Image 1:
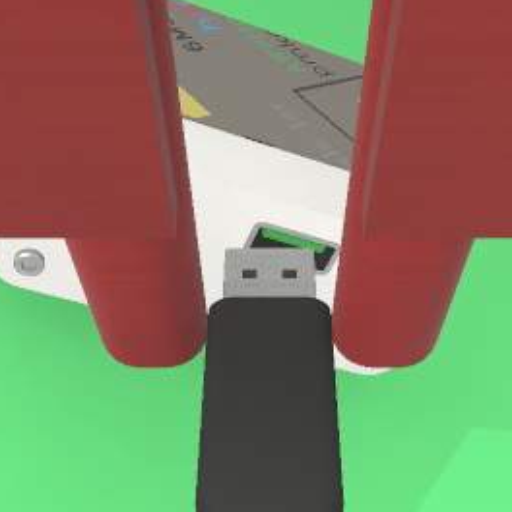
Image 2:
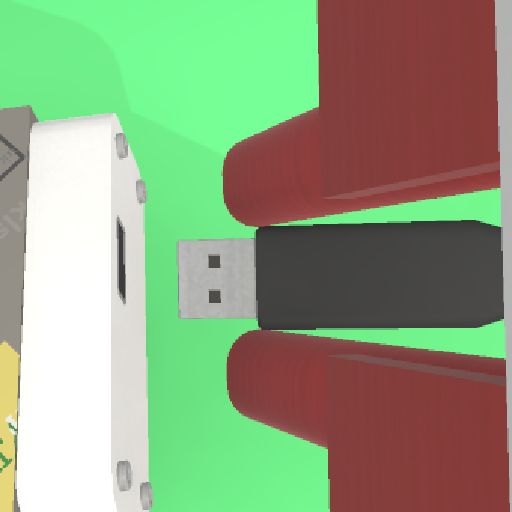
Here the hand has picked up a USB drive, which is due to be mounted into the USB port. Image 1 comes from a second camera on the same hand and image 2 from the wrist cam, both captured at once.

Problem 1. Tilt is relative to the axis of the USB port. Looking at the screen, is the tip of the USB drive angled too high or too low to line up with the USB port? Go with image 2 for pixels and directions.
Too high
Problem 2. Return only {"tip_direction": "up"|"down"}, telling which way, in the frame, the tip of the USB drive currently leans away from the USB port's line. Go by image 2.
{"tip_direction": "up"}
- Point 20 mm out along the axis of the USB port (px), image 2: (244, 248)
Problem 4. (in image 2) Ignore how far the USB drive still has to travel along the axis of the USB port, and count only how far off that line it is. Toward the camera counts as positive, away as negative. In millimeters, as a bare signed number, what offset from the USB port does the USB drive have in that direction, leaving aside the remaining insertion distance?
6.3
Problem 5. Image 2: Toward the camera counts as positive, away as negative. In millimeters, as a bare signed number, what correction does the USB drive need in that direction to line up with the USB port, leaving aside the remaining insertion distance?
-6.3
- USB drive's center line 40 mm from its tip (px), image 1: (269, 485)
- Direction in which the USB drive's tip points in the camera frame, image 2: [-0.98, 0.02, 0.19]
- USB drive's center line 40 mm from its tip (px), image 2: (449, 274)
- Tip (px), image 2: (179, 279)
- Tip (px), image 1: (269, 260)
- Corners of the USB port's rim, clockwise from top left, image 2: (118, 220), (124, 232), (124, 300), (118, 289)
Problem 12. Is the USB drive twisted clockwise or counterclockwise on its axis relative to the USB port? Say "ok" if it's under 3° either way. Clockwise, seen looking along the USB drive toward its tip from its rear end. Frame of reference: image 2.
Counterclockwise
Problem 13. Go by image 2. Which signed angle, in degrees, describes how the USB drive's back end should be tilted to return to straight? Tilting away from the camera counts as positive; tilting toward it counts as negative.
+2°
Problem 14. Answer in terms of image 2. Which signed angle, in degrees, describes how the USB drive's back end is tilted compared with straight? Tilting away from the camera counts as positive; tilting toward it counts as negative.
-2°
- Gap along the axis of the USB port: 10.1 mm
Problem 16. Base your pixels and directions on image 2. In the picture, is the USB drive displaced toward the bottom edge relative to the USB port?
Yes
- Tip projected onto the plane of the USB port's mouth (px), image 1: (264, 216)
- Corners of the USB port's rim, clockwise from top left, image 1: (260, 226), (336, 248), (323, 271), (248, 250)
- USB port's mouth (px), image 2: (121, 260)
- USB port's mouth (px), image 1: (292, 249)
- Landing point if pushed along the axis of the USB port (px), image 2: (116, 285)
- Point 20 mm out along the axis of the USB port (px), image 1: (305, 342)
